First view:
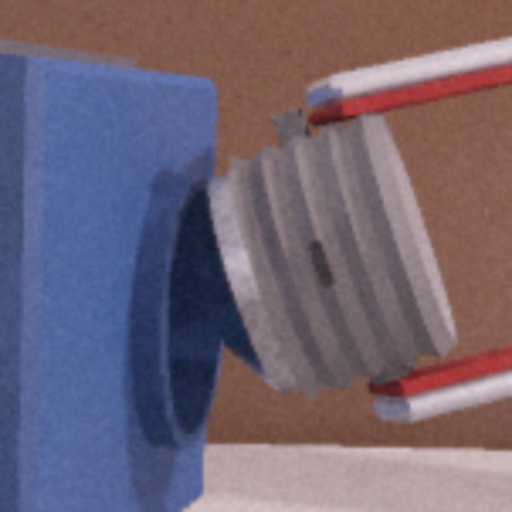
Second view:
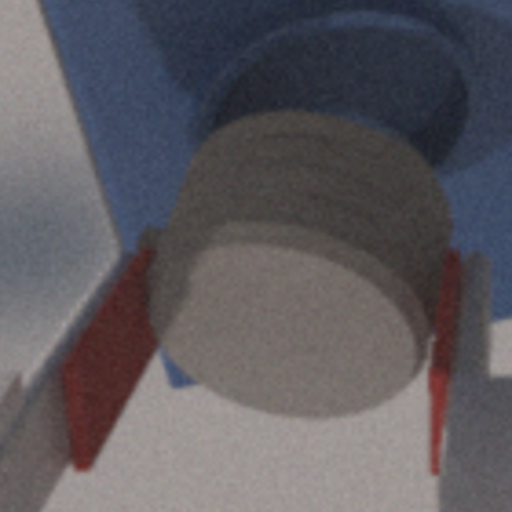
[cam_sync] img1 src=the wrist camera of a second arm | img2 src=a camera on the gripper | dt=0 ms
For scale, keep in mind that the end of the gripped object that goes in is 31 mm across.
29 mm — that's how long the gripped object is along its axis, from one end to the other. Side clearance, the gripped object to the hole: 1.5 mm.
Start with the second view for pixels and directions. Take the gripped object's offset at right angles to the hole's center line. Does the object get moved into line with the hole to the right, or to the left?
right
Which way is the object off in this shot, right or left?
It's off to the left.
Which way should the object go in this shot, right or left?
It should go right.
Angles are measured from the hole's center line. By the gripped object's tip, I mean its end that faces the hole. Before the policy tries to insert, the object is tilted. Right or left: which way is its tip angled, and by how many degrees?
Right, 21 degrees
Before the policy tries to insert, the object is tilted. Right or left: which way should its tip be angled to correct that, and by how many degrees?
Left, 21 degrees
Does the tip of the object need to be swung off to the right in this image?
No.
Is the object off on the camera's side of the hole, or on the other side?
the other side
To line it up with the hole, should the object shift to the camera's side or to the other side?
the camera's side
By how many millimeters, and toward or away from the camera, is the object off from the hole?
4 mm away from the camera.
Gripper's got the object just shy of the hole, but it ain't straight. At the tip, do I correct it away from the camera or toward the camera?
Toward
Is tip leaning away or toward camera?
away
